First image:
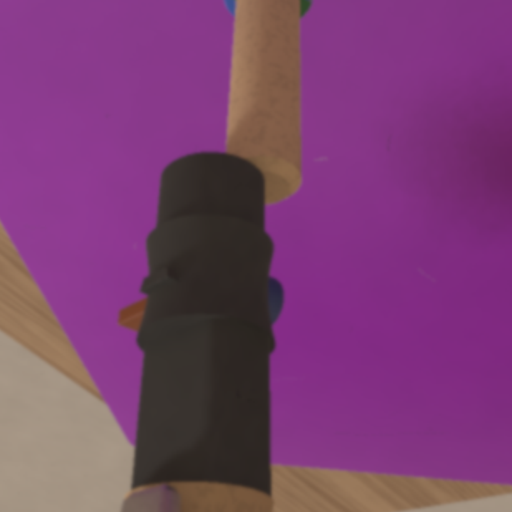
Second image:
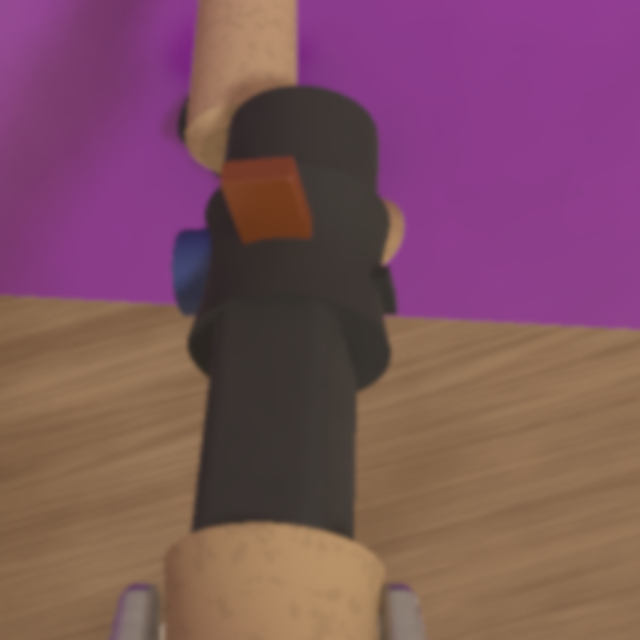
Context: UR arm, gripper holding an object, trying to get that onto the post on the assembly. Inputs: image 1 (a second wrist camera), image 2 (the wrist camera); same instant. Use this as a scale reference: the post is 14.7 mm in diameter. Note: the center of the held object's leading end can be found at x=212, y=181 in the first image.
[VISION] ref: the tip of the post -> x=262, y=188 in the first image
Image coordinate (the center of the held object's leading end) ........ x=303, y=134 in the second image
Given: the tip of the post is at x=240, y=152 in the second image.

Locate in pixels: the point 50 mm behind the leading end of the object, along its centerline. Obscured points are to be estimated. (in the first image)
x=200, y=469
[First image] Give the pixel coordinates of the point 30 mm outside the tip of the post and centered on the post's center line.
x=257, y=337
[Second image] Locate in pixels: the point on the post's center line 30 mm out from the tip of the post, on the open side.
x=230, y=357
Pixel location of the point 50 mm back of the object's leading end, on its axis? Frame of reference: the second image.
x=277, y=526
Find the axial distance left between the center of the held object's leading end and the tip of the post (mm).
1.5 mm
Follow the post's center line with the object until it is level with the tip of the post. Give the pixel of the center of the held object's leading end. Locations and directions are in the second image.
x=303, y=125
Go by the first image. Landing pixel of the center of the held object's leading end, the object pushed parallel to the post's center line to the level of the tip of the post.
x=213, y=174
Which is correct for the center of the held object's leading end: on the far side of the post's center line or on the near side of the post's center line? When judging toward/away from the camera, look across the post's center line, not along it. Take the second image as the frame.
Near side
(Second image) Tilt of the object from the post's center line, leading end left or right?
Right
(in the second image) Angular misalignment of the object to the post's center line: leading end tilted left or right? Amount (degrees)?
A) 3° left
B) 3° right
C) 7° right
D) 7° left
B
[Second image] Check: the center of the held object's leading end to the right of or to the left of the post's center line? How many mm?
Right, 8.2 mm
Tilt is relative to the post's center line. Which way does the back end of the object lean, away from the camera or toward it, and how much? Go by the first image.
Away from the camera, 3 degrees.
